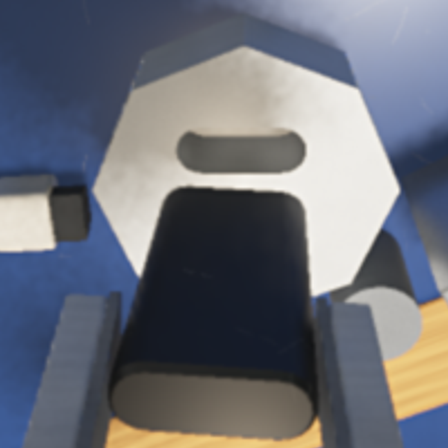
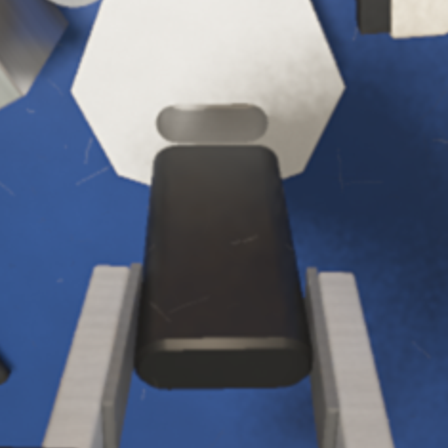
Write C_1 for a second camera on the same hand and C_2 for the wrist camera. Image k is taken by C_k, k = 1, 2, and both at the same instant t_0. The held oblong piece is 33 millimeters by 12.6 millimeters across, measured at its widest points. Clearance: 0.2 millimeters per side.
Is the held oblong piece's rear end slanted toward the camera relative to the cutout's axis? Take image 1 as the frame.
yes
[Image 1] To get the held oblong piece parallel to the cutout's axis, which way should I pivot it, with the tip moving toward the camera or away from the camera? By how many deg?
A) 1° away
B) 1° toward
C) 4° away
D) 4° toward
D
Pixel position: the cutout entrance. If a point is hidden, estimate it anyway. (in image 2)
(211, 123)
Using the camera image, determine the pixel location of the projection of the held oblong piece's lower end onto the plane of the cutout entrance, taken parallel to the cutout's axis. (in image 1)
(235, 158)
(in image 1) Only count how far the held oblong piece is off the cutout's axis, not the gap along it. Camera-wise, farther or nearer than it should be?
Farther
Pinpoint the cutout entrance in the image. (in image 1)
(241, 151)
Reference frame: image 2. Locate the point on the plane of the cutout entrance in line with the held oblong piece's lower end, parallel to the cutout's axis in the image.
(217, 117)
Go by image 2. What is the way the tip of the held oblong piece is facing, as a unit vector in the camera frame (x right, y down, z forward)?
[-0.04, -0.42, 0.91]
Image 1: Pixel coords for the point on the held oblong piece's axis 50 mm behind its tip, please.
(217, 349)
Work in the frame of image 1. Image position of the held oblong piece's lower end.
(233, 210)
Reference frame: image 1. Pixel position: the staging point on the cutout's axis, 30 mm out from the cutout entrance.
(240, 214)
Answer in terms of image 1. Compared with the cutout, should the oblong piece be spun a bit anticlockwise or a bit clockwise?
anticlockwise
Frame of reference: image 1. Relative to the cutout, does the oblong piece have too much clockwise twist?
Yes.
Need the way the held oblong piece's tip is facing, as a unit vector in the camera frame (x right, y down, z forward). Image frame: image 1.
[0.07, -0.25, 0.97]
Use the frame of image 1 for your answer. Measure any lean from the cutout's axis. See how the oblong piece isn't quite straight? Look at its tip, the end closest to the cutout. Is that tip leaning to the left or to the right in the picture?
Right
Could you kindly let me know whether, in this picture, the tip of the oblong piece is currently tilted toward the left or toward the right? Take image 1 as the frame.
The tip is tilted toward the right.
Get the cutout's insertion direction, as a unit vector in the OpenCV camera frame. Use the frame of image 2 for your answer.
[0.00, -0.36, 0.93]
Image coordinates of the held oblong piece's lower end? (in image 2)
(215, 162)
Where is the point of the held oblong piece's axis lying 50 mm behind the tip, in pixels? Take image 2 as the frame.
(222, 309)
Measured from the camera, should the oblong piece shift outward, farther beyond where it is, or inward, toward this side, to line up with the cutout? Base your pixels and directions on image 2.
Outward
